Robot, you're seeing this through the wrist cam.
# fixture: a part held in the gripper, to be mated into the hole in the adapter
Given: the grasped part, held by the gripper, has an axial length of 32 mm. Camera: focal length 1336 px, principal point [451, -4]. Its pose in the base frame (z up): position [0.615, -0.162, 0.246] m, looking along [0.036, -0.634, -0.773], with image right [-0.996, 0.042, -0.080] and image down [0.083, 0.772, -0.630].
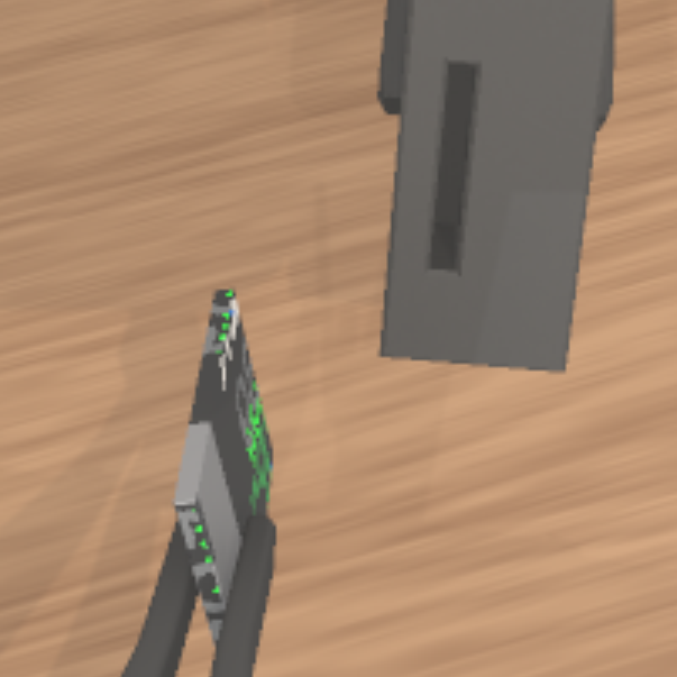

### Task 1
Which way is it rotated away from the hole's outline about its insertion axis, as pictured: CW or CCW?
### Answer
CCW

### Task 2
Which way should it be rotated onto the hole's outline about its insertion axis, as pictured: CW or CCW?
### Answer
CW

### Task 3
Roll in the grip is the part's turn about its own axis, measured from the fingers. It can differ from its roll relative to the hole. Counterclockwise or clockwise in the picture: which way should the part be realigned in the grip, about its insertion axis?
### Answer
clockwise

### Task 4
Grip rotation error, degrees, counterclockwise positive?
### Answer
+13°
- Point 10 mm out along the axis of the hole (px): [451, 209]

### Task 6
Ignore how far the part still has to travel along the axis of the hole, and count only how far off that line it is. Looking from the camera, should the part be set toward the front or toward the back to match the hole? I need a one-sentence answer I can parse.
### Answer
It should be set toward the front.

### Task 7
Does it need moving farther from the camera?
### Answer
No.
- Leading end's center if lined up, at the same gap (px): [451, 182]
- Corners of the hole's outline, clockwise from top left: [448, 64], [476, 67], [455, 273], [428, 271]
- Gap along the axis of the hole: 2.9 mm
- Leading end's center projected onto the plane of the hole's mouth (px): [249, 360]

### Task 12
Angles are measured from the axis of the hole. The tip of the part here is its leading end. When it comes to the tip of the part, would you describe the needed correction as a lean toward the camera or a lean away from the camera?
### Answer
Away

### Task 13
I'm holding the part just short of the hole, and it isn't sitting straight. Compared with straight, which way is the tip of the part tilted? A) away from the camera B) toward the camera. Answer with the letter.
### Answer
B
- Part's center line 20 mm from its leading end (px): [226, 503]
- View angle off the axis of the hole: 23°

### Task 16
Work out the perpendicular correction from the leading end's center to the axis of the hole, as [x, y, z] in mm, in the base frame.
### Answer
[-25.8, -12.4, 17.9]

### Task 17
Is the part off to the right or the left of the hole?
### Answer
It's off to the left.

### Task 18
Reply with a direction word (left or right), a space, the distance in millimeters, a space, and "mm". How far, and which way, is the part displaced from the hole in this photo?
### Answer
left 18.9 mm
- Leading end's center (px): [245, 373]

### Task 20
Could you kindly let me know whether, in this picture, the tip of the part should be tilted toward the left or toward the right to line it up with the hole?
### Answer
The tip should be tilted toward the right.

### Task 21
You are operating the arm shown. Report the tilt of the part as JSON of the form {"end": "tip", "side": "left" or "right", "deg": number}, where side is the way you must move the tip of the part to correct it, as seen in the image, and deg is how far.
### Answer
{"end": "tip", "side": "right", "deg": 5}

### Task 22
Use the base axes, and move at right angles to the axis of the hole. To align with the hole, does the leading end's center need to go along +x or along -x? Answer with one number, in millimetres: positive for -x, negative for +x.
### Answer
25.8

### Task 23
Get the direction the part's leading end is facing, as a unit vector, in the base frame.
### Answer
[0.04, -0.89, -0.45]
